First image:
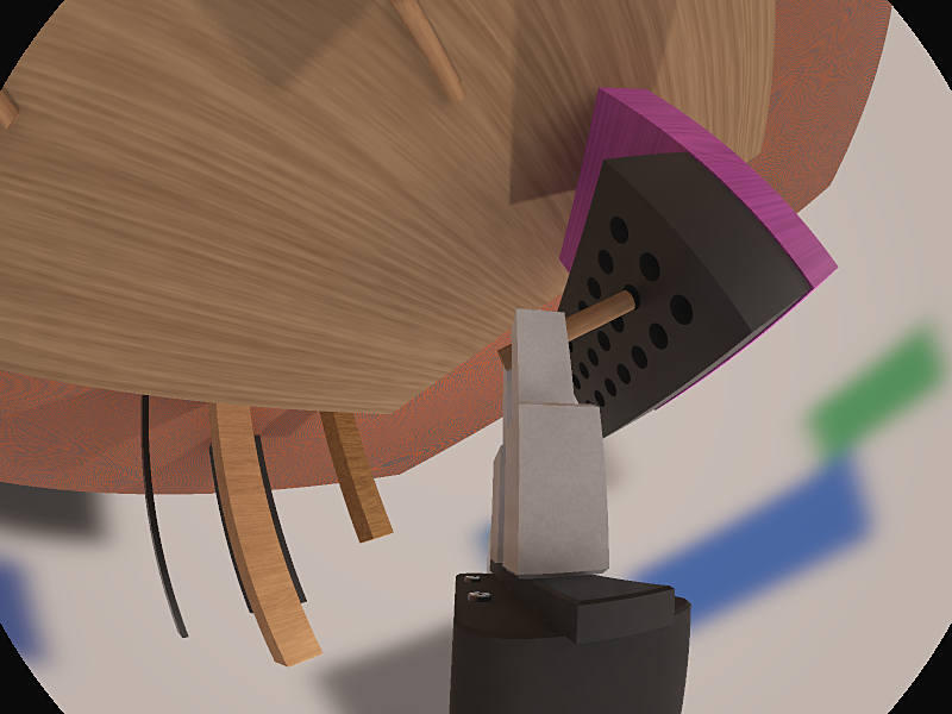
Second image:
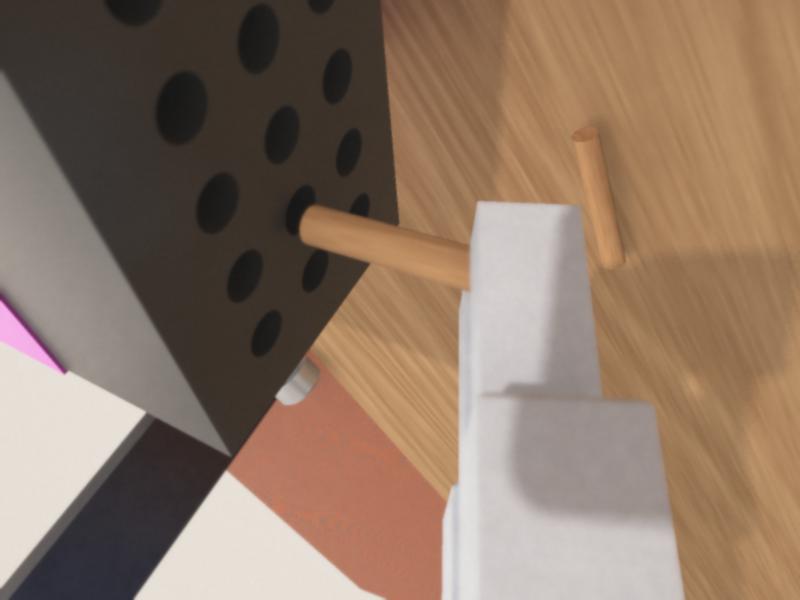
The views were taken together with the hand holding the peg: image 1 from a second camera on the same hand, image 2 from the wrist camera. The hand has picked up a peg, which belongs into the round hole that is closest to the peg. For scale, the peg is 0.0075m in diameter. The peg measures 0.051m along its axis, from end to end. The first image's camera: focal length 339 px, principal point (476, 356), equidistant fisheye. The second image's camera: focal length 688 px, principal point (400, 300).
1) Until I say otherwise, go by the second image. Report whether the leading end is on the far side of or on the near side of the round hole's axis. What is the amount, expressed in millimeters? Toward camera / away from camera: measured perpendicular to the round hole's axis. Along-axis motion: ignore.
Far side, 0.4 mm

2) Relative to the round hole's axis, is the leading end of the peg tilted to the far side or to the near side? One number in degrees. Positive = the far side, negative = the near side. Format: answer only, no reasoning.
6

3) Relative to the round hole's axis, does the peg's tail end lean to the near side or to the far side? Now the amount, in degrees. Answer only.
Near side, 6 degrees

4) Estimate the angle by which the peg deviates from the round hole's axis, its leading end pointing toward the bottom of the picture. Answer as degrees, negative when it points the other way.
4

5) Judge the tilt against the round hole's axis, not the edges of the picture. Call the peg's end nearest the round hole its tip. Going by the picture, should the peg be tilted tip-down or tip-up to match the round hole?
tip-up
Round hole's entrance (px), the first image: (631, 297)
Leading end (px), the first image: (628, 300)
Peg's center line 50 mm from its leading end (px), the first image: (504, 359)
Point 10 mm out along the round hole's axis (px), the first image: (611, 305)
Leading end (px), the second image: (312, 224)
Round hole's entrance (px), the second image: (300, 210)
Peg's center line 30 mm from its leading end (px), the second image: (456, 264)
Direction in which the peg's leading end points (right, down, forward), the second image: [-0.86, -0.27, 0.43]
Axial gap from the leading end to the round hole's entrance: 3.1 mm
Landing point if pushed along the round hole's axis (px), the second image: (298, 219)
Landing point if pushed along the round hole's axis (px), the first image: (634, 297)
